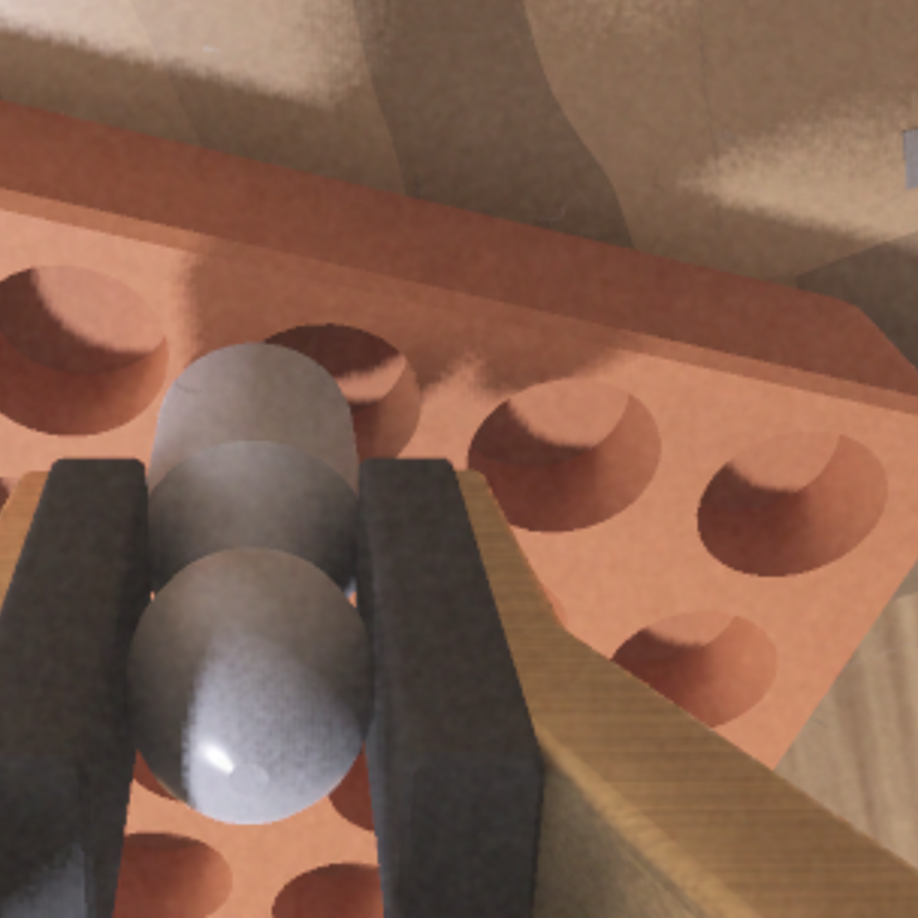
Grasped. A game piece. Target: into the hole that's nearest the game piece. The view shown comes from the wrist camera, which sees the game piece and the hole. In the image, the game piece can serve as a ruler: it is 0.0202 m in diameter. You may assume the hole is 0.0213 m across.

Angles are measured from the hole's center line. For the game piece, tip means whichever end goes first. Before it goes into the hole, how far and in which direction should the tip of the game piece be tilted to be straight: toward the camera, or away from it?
9° toward the camera
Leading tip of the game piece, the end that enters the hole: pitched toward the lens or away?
Away
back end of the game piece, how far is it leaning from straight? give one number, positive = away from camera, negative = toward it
-9°
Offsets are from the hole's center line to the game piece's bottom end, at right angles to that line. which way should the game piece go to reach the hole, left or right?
right
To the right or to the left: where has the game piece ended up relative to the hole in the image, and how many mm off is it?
To the left, 7 mm
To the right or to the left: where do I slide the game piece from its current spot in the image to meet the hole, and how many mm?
To the right, 7 mm
